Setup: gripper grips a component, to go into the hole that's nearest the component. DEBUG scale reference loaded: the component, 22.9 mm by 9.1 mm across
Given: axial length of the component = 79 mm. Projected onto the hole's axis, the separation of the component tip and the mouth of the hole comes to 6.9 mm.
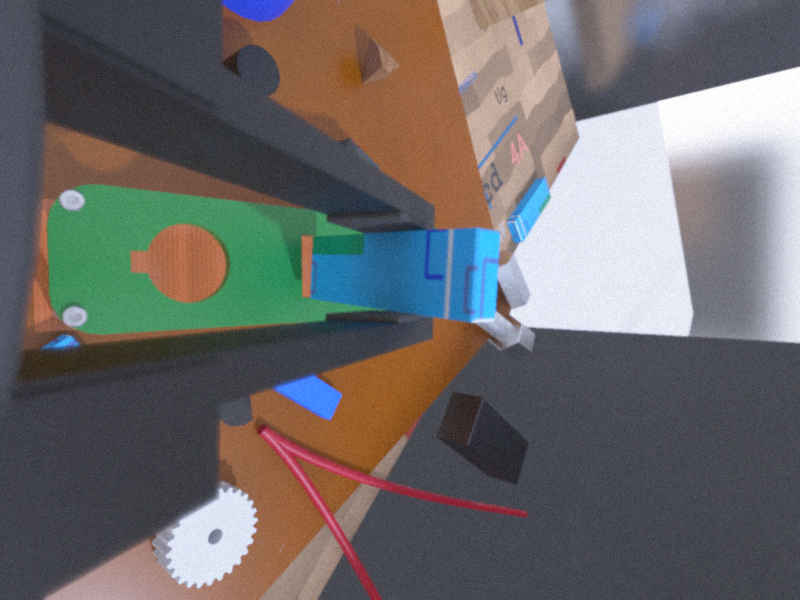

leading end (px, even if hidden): (321, 268)
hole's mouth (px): (313, 266)
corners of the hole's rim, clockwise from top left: (301, 234), (324, 236), (325, 297), (302, 297)
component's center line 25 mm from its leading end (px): (360, 270)
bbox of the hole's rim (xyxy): [301, 234, 325, 297]
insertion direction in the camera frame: [-0.65, -0.02, 0.76]
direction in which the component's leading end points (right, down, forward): [-0.65, -0.08, 0.75]
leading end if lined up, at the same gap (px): (323, 265)
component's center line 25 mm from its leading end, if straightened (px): (360, 265)
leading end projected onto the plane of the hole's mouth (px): (311, 268)
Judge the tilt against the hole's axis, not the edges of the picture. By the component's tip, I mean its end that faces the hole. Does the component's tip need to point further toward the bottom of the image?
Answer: Yes
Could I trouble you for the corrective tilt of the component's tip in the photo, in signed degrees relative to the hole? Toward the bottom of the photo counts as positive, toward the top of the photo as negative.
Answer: +3°
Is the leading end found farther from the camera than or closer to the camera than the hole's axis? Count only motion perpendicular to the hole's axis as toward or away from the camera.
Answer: closer
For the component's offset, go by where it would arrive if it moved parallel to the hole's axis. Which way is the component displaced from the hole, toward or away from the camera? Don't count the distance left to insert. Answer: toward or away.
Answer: toward
